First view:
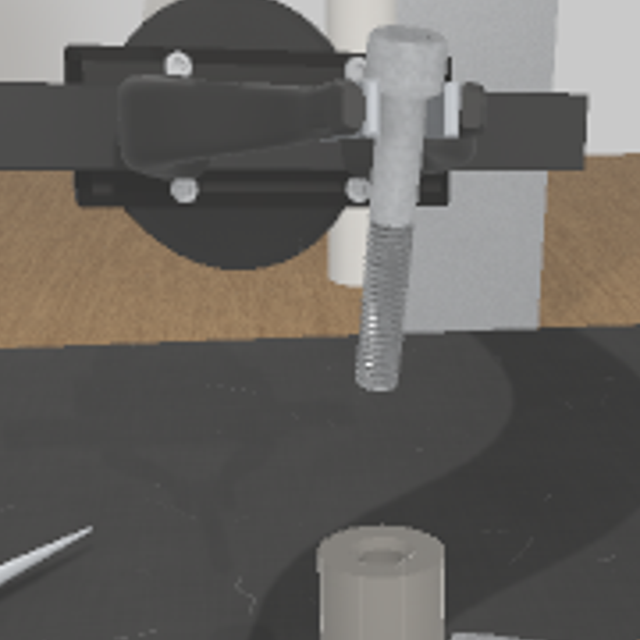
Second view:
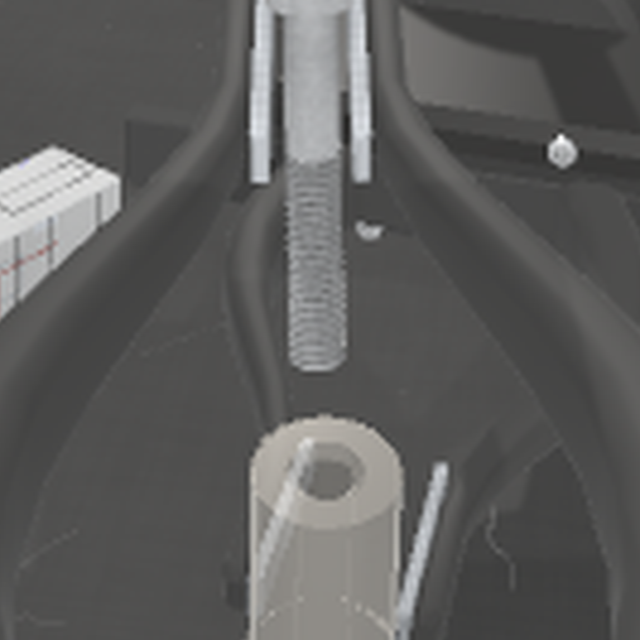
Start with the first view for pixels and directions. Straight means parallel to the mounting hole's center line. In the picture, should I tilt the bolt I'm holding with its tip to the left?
No

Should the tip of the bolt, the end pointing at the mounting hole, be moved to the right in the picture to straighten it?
Yes

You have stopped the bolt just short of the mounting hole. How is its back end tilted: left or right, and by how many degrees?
Right, 5°

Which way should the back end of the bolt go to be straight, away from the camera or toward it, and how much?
Away from the camera, 12 degrees.

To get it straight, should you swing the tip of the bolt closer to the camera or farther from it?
closer

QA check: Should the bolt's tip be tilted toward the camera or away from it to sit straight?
The tip should be tilted 12° toward the camera.

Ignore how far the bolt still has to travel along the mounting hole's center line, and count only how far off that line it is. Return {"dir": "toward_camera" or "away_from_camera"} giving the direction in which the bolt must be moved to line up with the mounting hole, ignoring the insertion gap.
{"dir": "toward_camera"}

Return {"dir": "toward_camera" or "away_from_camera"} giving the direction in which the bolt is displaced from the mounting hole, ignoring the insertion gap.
{"dir": "away_from_camera"}
